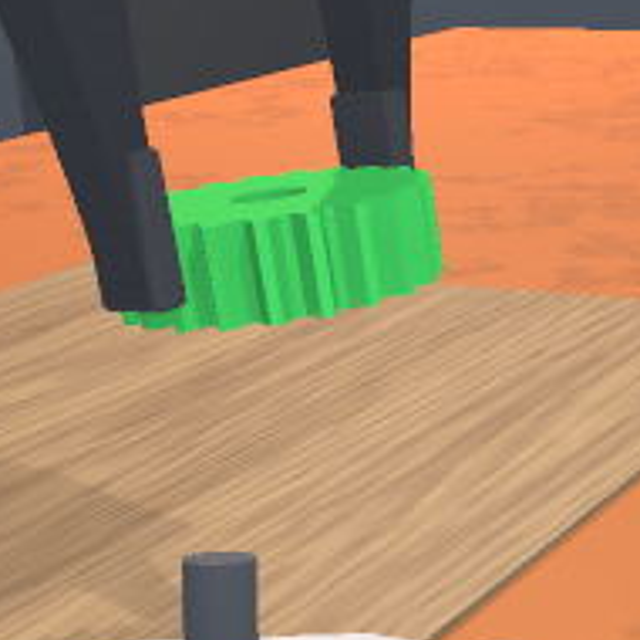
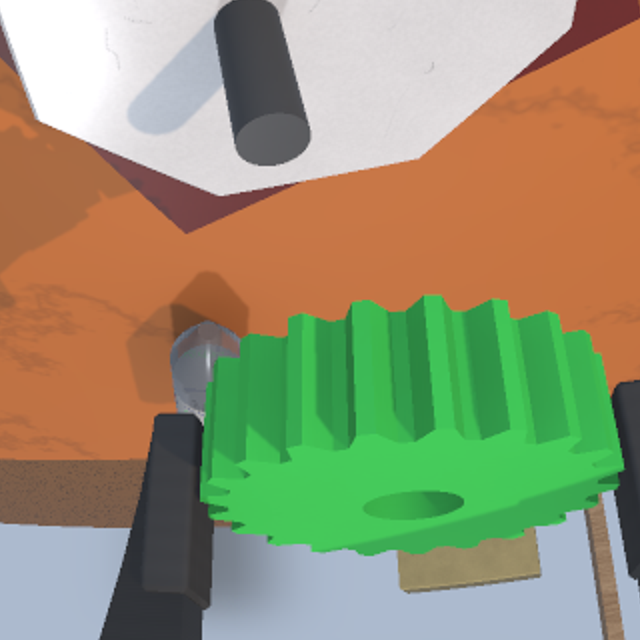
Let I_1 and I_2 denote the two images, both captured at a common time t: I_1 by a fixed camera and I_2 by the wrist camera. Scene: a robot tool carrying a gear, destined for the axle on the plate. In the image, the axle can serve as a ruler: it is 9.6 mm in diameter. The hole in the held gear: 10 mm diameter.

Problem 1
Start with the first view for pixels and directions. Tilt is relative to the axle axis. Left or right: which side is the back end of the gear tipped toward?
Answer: Left
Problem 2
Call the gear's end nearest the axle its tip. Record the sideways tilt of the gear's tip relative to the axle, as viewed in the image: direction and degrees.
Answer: Right, 9°
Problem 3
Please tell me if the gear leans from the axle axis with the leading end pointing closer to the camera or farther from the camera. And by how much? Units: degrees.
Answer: 8 degrees farther
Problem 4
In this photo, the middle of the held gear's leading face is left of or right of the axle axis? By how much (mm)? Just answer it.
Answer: 8.9 mm right
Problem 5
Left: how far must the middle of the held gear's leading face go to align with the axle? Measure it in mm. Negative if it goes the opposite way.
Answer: 8.9
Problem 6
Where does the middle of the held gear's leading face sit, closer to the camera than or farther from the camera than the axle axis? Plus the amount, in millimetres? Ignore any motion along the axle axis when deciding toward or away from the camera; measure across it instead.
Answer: 1.4 mm farther
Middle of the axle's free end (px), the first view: (219, 558)
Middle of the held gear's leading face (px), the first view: (284, 291)
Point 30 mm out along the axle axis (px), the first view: (214, 327)
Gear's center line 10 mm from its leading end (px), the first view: (271, 215)
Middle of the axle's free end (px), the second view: (273, 140)
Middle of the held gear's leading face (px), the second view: (405, 395)
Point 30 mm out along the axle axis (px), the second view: (325, 351)
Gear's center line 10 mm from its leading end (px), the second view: (412, 482)
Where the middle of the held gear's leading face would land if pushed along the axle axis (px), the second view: (333, 156)
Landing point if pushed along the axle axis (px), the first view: (288, 553)
